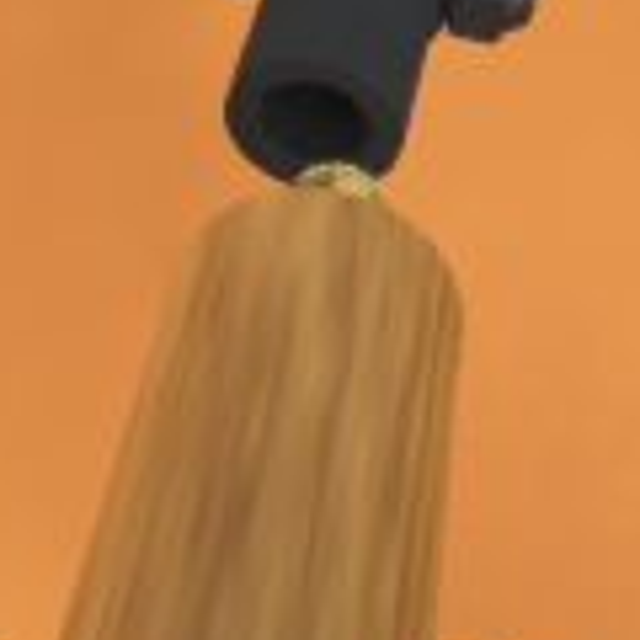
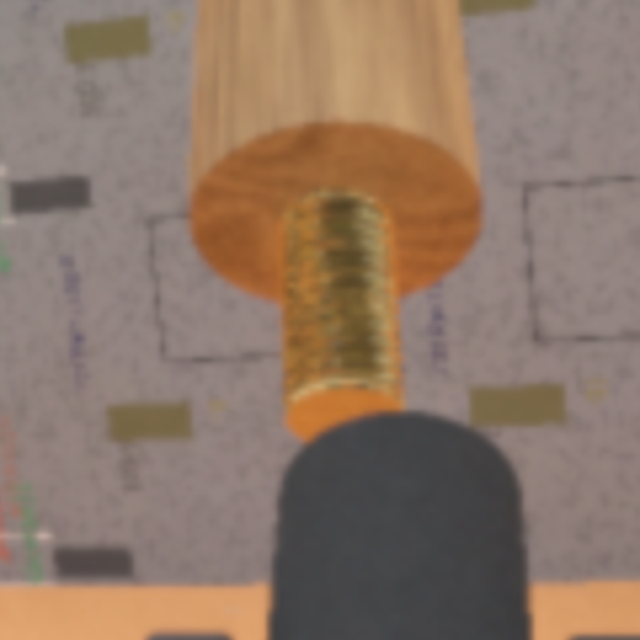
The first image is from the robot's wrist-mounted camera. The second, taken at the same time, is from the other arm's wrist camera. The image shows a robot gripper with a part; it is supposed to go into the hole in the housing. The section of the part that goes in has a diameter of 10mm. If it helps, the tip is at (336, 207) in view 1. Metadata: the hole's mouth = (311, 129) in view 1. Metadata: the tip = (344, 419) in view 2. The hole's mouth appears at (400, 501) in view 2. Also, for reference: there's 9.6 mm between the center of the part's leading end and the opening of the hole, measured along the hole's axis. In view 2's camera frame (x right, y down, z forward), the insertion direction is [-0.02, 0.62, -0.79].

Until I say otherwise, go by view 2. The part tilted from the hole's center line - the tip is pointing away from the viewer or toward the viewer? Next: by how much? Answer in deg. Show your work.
Tip at (344, 419)
30 mm back along its center line: (332, 136)
If it were straight, that would be at (353, 216)
The difference has a component of 88.6 px toward the viewer
At about 9.41 px/mm, that's 88.6 / 9.41 = 9.4 mm
Its tail end leans asin(9.4 / 30) = 18° that way, so its tip points away from the viewer
Answer: 18 degrees away

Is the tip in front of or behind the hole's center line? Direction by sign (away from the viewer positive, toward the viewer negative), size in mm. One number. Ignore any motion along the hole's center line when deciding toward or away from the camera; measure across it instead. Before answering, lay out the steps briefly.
View 2: tip at (344, 419), hole at (400, 501)
View 1: tip at (336, 207), hole at (311, 129)
Let g be the gap along the axis, d the offset away from view 2's camera, and s the offset to the right in view 2
s ≈ -4.5 mm
In view 2 it looks 6.6 mm out along the axis: 0.67 g - 0.74 d - 0.02 s = 6.6
In view 1 it looks 6.4 mm out along the axis: 0.71 g + 0.7 d + 0.09 s = 6.4
Solving: g = 9.6 mm, d = -0.1 mm
Answer: -0.1
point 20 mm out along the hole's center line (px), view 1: (267, 278)
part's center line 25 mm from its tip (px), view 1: (307, 350)
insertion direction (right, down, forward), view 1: [0.24, -0.78, 0.58]
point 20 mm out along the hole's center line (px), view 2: (400, 343)
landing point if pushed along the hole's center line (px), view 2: (340, 499)
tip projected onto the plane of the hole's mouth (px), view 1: (355, 137)

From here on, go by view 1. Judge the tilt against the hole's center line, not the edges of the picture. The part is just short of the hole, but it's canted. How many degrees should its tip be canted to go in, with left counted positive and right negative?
-2°

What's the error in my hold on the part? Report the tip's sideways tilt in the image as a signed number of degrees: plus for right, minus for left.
-2°
